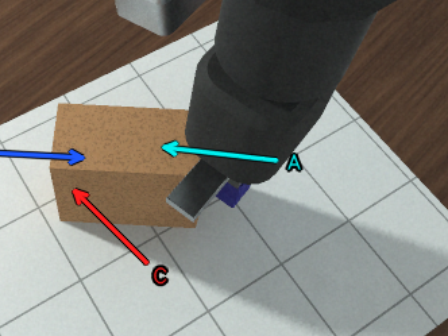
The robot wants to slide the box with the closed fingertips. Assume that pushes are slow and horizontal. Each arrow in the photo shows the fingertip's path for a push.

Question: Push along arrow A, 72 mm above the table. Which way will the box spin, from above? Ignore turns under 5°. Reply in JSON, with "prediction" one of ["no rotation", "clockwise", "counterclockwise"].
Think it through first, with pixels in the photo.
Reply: The push goes from [276, 160] to [164, 147].
In the photo, it goes mostly left.
The center of mass is at [130, 169]. Projected to the push's height, it's at [131, 143].
The push's line passes through the center of mass.
Pushing left, through the center of mass, slides it with almost no turn.
Answer: {"prediction": "no rotation"}
